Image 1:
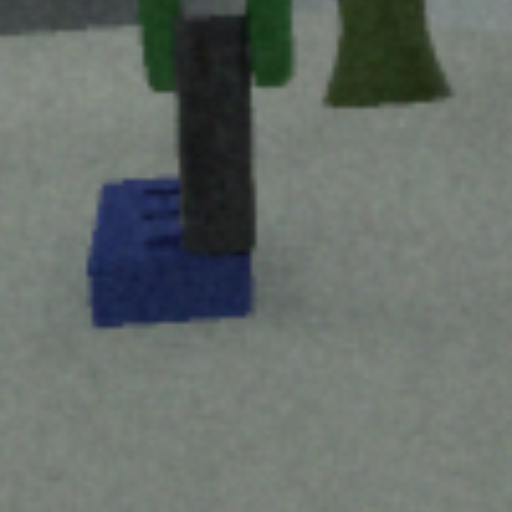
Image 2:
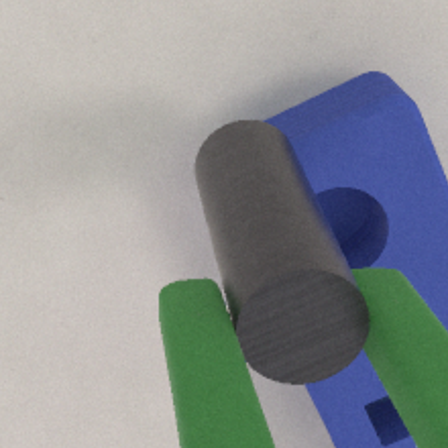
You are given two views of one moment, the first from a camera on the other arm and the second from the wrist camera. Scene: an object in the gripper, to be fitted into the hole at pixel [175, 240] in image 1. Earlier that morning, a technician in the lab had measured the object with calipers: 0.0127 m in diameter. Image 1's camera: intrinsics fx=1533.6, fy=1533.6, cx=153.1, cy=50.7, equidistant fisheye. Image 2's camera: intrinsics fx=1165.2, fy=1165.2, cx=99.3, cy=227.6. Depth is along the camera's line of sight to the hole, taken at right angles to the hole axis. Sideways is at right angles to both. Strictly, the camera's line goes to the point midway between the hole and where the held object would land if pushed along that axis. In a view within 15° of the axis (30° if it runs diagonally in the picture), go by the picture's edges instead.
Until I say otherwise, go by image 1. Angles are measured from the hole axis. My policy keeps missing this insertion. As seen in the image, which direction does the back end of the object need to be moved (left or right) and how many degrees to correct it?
Left, 2 degrees
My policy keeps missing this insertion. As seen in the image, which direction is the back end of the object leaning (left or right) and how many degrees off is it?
Right, 2 degrees
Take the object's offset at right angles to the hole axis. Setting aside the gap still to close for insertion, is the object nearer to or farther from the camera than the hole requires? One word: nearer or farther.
nearer
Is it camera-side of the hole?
Yes.
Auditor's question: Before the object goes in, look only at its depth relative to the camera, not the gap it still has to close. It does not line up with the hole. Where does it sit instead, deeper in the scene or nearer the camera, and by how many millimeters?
Nearer the camera, 14 mm
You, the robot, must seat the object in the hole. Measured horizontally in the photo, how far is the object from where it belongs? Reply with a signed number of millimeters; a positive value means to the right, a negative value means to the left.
+7 mm
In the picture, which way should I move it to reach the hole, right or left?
left
